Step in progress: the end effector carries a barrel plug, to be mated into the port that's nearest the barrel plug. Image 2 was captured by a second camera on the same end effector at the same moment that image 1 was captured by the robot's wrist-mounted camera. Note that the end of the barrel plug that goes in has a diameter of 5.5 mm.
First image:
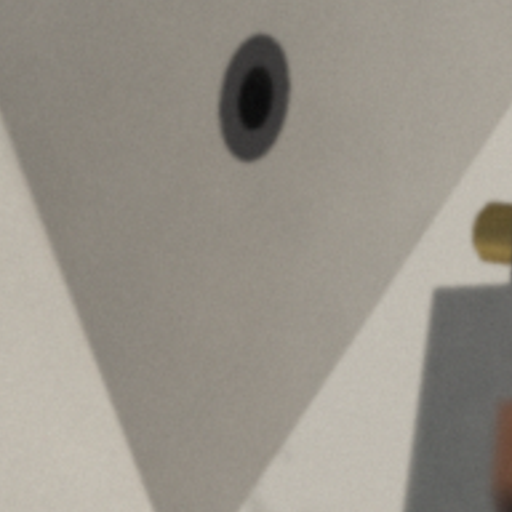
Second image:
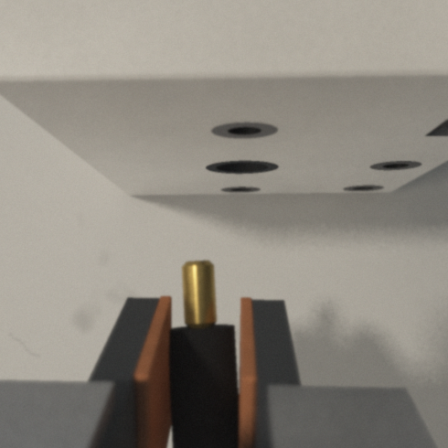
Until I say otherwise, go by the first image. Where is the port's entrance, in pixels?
[255, 98]
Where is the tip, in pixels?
[481, 230]
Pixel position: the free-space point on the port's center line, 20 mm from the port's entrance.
[452, 125]
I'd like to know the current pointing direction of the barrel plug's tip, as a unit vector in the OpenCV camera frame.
[-0.94, -0.08, 0.34]
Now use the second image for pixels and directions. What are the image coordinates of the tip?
[197, 260]
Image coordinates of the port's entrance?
[244, 130]
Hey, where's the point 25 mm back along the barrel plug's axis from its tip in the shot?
[205, 414]
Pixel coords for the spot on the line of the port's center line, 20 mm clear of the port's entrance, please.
[246, 242]
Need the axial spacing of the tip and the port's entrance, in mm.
23.2 mm
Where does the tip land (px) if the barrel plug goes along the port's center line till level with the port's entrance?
[197, 125]
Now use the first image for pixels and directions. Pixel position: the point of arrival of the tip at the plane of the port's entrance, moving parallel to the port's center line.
[254, 194]
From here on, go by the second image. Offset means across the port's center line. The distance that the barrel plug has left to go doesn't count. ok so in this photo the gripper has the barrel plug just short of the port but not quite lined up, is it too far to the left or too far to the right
too far to the left
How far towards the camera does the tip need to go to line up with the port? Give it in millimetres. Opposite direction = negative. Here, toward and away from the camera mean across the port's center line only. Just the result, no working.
-3.9
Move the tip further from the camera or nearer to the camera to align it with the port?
further
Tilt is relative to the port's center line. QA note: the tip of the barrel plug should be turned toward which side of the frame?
Right
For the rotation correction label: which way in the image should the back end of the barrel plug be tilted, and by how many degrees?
Left, 3°
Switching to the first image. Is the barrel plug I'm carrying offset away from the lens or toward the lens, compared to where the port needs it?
It's offset away from the lens.
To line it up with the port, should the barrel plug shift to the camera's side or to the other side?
the camera's side
